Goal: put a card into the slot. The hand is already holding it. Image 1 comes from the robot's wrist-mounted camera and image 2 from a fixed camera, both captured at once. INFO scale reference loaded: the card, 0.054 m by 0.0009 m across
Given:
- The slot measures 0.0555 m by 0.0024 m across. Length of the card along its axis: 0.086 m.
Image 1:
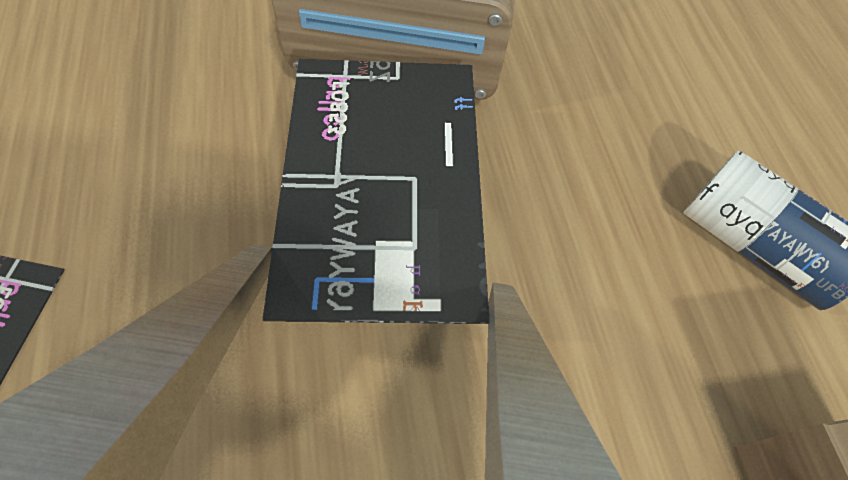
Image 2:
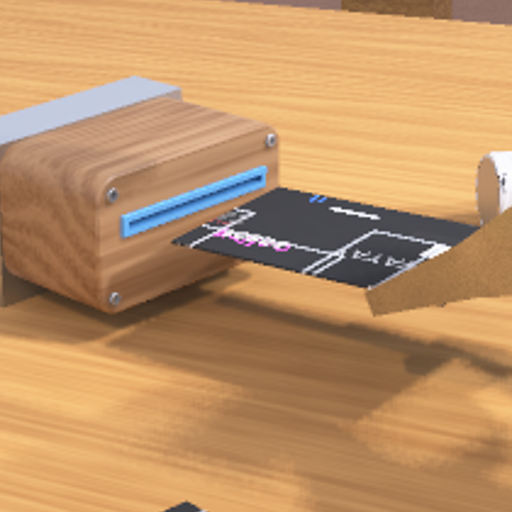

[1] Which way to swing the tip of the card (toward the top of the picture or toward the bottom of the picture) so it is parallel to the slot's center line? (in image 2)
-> Up

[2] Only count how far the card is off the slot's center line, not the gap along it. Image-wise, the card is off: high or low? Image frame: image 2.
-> Low

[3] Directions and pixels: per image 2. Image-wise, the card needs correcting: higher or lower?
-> Higher

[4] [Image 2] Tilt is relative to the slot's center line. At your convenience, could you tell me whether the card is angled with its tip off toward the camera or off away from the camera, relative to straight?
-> Toward

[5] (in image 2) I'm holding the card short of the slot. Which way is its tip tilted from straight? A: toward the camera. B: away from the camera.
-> A

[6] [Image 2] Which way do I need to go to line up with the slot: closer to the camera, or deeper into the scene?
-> Closer to the camera.

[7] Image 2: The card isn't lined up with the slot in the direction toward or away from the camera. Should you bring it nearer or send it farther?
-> Nearer
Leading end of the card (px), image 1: [386, 62]
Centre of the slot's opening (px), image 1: [391, 33]
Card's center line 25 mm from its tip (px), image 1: [384, 124]
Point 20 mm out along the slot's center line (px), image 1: [379, 79]
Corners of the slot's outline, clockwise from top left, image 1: [305, 17], [477, 43], [476, 49], [306, 23]
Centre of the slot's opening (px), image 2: [197, 201]
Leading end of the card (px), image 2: [226, 214]
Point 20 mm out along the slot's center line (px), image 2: [246, 217]
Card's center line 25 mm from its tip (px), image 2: [298, 229]
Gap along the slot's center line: 11.5 mm
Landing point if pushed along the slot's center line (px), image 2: [198, 205]
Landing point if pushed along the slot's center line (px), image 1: [392, 36]

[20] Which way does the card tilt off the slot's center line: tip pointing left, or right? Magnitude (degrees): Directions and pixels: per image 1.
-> 8.7 degrees left
